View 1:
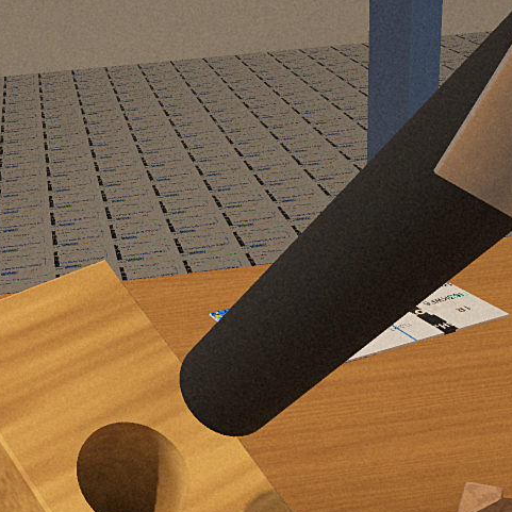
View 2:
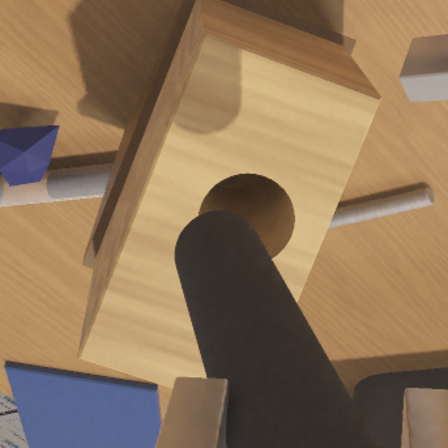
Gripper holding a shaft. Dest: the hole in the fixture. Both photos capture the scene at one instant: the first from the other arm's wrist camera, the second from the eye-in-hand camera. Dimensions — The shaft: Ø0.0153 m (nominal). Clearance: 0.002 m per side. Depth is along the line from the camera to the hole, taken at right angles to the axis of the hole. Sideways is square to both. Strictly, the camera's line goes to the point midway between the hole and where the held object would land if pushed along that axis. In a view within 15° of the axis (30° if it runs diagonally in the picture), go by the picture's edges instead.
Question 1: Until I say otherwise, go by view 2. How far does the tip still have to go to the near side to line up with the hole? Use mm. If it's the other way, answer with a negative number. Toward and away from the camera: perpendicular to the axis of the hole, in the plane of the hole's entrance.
-4

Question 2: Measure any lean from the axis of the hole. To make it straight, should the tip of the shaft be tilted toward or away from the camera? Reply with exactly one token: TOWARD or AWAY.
TOWARD

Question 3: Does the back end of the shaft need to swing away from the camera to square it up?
Yes

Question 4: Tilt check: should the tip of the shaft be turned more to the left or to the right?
right

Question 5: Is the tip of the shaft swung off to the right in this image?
No.
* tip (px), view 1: (227, 387)
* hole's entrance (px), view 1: (134, 475)
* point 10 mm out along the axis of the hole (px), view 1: (155, 446)
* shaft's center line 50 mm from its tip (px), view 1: (427, 204)
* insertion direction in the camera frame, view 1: [-0.35, 0.57, 0.75]
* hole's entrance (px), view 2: (246, 220)
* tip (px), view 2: (217, 253)
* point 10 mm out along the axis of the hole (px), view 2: (250, 239)
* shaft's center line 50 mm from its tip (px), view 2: (267, 371)
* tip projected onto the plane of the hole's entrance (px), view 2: (213, 205)
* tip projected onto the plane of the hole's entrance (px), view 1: (170, 459)

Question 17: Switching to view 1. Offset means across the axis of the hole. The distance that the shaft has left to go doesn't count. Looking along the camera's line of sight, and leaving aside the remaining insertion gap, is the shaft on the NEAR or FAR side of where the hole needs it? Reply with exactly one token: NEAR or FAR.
FAR

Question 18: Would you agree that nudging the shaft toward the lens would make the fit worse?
No
